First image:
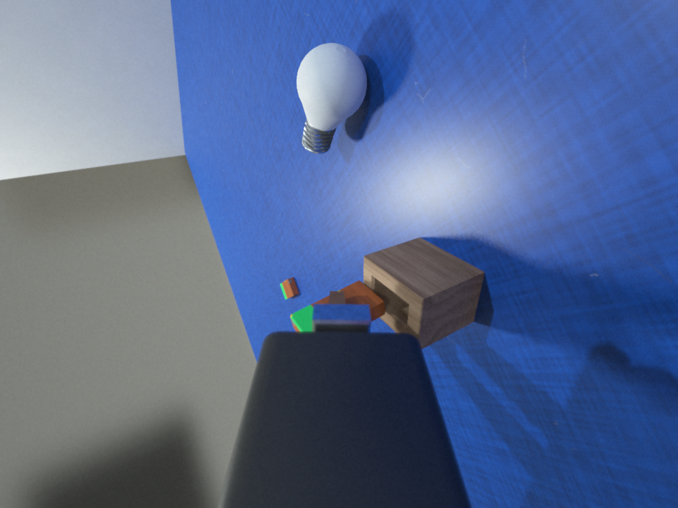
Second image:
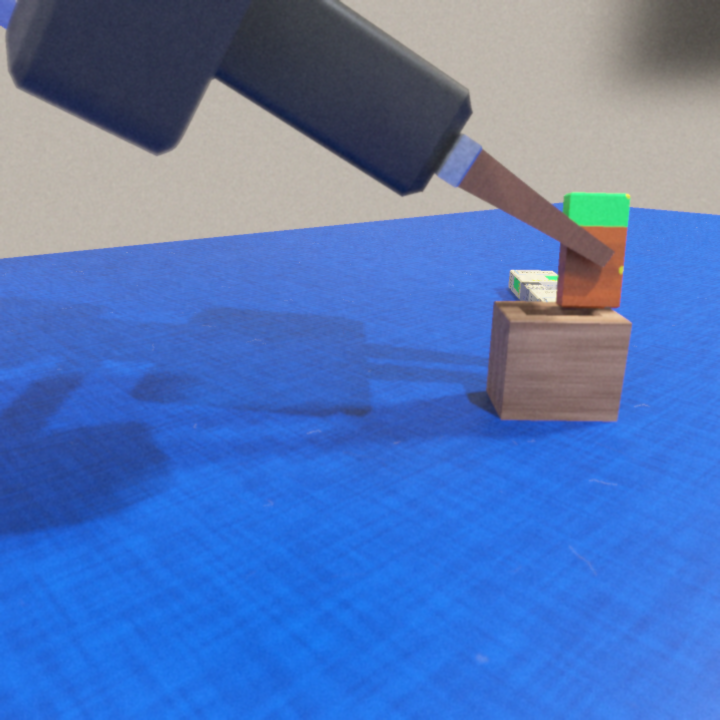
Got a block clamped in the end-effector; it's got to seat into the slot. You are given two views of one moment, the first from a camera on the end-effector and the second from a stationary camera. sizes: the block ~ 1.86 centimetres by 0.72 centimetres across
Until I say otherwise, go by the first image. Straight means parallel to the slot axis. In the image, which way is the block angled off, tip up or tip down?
Tip up
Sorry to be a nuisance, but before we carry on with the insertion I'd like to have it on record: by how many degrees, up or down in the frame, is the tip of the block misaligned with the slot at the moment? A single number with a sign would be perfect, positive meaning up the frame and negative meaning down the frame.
+6°
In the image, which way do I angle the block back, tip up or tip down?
Tip down
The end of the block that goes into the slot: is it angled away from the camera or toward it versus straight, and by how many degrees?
Toward the camera, 6°
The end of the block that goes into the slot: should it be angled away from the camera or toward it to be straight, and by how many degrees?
Away from the camera, 6°
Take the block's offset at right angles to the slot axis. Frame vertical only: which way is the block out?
Toward the top
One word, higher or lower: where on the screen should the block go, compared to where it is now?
lower
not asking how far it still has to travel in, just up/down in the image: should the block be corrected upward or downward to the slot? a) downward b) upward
a
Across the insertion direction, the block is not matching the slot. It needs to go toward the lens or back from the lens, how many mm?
Toward the lens, 9.2 mm.
